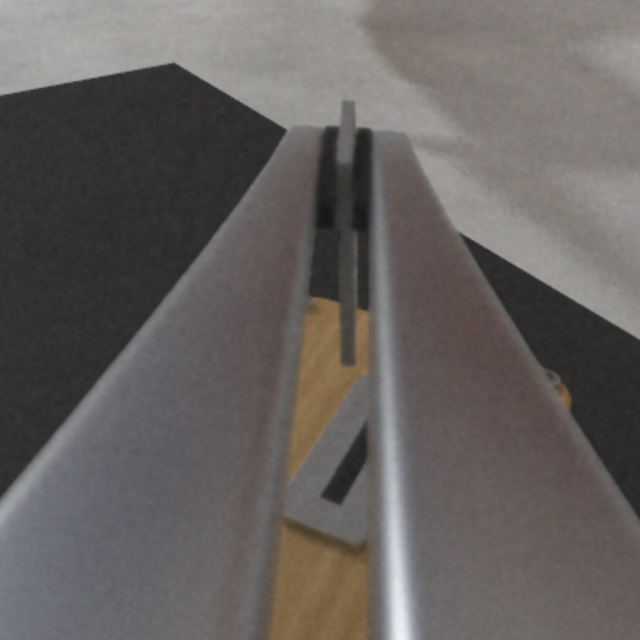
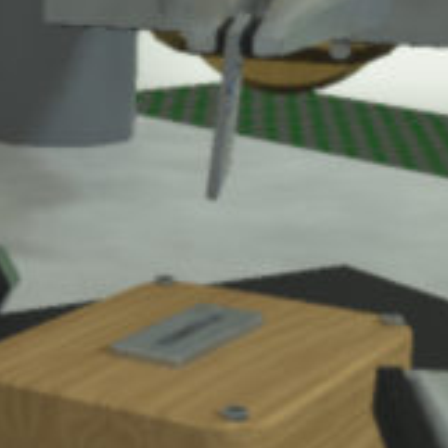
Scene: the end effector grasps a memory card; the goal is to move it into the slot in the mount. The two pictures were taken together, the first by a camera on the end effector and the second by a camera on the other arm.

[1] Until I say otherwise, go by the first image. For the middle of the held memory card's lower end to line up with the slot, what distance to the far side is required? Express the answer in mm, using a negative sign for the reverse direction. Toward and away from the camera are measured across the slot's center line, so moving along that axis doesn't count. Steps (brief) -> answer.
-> The first image: bottom at [349, 320], slot at [361, 448]
The second image: bottom at [217, 185], slot at [190, 328]
Let g be the gap along the axis, d the offset away from the first image's camera, and s the offset to the right in the first image
s ≈ -3.8 mm
In the first image it looks 18.3 mm out along the axis: 0.74 g + 0.67 d + 0.01 s = 18.3
In the second image it looks 28.0 mm out along the axis: 0.96 g - 0.28 d + 0.04 s = 28.0
Solving: g = 28.2 mm, d = -3.8 mm
Answer: 3.8
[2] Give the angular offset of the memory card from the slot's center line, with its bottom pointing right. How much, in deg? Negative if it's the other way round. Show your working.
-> Bottom at [349, 320]
30 mm back along its center line: [346, 141]
If it were straight, that would be at [365, 145]
The difference has a component of 19.2 px left
At about 6.9 px/mm, that's 19.2 / 6.9 = 2.8 mm
Its back end leans asin(2.8 / 30) = 5° that way, so its bottom points right
Answer: 5
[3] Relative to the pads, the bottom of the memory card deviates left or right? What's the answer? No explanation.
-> Right
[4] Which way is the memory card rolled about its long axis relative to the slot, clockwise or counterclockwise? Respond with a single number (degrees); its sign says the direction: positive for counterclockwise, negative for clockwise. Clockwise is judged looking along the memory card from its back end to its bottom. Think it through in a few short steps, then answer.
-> Across its bottom, its midline runs from [343, 320] to [356, 320]
Matched to the slot, that would run from [343, 318] to [356, 321]
So it's rolled about 22° counterclockwise
Answer: 22
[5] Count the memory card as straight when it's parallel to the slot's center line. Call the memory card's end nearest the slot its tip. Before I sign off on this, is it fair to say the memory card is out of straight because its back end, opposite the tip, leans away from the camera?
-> Yes
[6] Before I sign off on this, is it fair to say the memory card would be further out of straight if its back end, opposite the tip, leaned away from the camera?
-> Yes
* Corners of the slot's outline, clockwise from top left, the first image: [378, 399], [397, 406], [341, 504], [319, 496]
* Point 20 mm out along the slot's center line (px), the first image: [370, 350]
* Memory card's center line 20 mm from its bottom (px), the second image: [230, 84]
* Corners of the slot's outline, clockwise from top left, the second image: [149, 342], [211, 312], [228, 315], [166, 345]
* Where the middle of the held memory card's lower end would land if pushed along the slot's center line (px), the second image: [212, 324]
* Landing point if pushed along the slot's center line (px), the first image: [337, 462]
